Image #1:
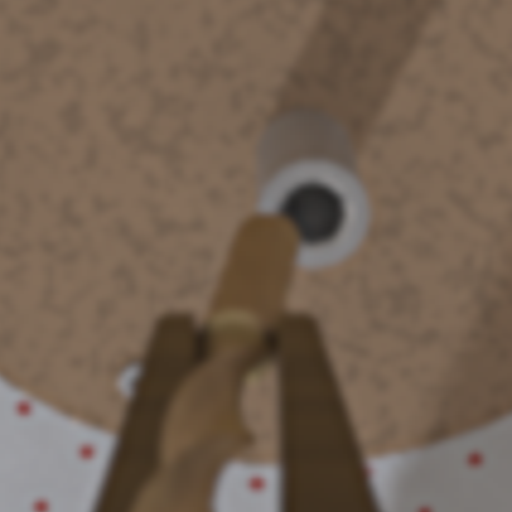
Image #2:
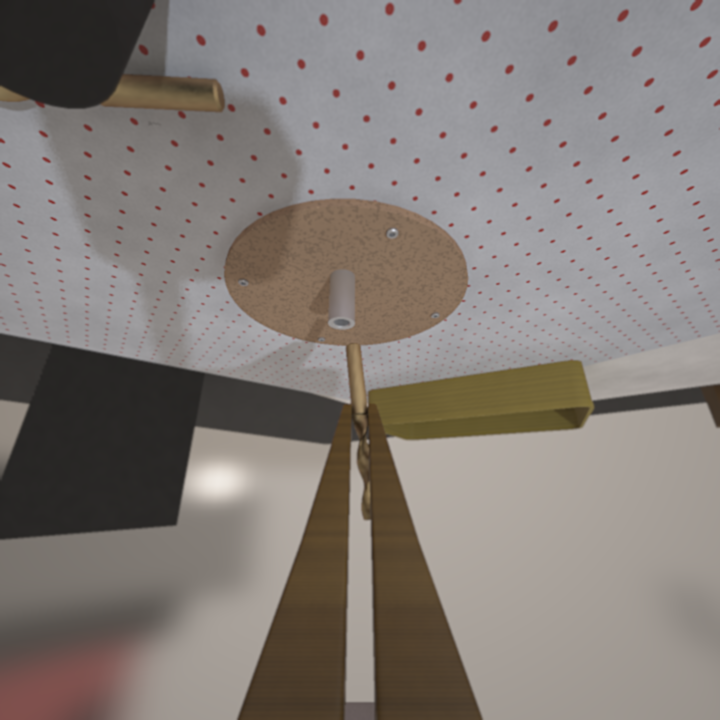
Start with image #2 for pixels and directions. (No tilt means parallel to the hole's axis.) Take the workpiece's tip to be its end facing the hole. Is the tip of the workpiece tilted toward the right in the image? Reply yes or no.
no
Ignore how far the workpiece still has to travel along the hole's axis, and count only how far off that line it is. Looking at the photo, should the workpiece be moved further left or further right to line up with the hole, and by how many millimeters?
Further left, 4.6 mm
